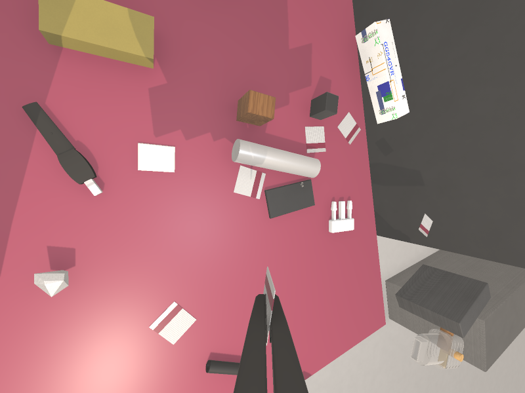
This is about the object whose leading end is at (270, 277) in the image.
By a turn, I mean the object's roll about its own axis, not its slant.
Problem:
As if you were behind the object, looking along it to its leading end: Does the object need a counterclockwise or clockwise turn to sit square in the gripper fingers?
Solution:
counterclockwise
